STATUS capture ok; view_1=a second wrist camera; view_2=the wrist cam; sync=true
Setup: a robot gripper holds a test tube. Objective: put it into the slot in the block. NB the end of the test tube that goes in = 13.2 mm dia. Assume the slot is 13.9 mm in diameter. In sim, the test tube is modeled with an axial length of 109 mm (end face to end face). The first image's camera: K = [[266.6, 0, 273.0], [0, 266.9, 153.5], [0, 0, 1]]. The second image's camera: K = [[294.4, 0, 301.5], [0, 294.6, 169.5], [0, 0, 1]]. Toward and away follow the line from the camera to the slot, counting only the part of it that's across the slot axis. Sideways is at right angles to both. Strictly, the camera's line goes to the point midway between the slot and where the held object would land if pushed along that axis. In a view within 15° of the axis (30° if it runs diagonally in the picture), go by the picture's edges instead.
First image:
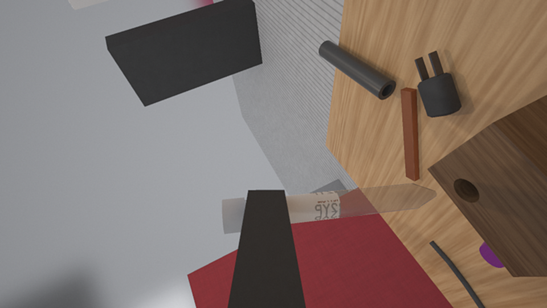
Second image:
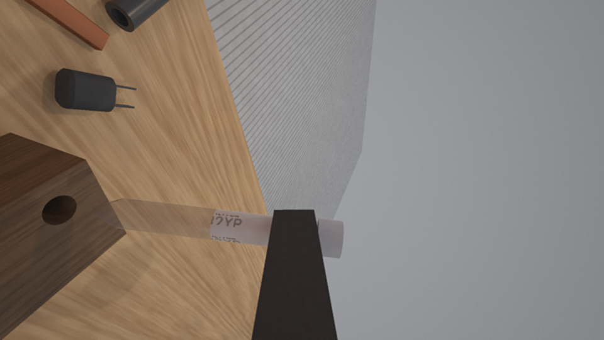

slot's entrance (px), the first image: (465, 190)
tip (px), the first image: (434, 193)
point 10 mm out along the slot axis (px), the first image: (451, 198)
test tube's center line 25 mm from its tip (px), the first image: (390, 198)
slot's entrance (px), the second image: (60, 210)
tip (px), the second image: (94, 209)
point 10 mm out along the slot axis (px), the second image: (74, 217)
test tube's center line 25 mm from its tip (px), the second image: (150, 216)
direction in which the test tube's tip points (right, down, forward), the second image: [-0.99, -0.11, 0.02]
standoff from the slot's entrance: 15.2 mm
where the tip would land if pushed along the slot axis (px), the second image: (72, 200)
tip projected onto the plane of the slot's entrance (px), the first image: (456, 181)
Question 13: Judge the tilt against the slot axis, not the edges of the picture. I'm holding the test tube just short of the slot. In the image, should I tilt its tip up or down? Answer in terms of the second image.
Up
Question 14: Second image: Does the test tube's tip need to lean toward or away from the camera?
It needs to lean away from the camera.
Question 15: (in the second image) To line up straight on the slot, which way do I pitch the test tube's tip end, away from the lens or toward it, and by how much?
Away from the lens, 12°
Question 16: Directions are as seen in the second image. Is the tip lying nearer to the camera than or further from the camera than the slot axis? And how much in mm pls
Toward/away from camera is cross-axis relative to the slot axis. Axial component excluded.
1.6 mm further
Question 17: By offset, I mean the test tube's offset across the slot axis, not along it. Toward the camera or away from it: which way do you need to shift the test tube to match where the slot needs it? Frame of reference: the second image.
Toward
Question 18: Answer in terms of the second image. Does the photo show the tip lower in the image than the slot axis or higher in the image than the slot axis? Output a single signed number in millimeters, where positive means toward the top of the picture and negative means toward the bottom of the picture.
5.9
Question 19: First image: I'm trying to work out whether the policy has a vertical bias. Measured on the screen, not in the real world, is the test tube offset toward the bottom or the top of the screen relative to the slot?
Top
